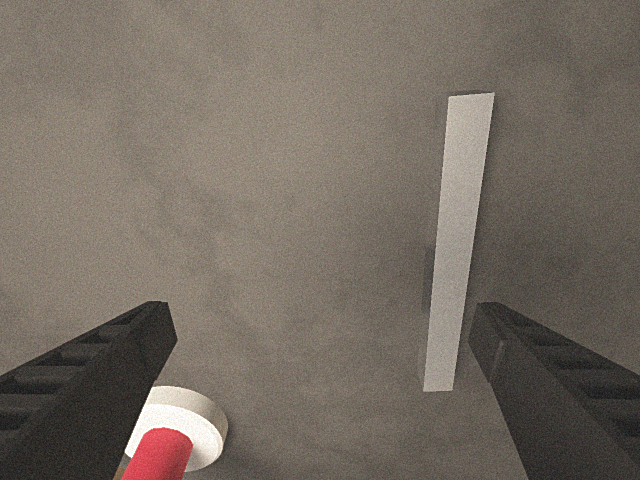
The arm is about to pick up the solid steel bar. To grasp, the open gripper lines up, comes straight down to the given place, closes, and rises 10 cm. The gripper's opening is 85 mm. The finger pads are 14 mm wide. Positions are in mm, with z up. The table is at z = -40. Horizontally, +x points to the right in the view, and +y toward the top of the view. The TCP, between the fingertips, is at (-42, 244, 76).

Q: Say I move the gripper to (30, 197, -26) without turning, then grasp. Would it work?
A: Yes.

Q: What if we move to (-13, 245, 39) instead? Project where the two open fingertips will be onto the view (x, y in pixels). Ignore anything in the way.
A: (287, 253) and (512, 253)

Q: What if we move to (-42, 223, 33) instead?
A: (223, 291) and (423, 292)

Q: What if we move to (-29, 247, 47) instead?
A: (239, 262) and (479, 262)

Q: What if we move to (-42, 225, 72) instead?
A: (190, 357) and (454, 359)
